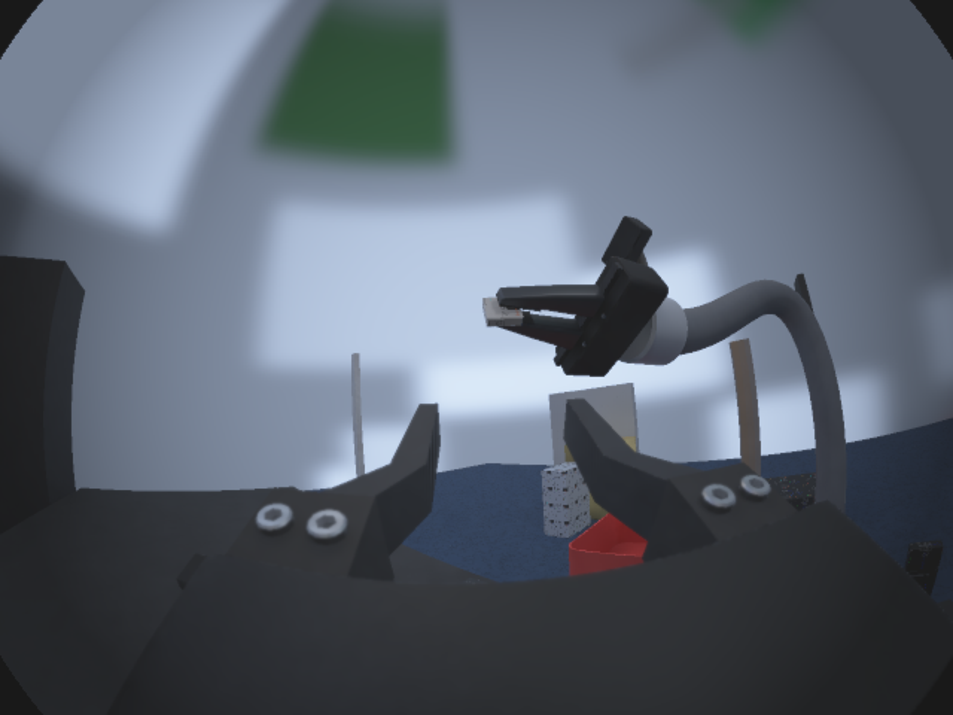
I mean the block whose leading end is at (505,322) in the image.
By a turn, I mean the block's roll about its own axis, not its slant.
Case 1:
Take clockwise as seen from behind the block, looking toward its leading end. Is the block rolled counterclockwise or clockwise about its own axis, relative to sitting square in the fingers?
clockwise
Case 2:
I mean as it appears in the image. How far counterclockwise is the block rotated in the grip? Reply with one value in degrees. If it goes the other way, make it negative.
14
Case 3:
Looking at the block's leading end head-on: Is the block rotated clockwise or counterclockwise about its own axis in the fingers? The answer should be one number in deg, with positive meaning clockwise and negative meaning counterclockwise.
-14
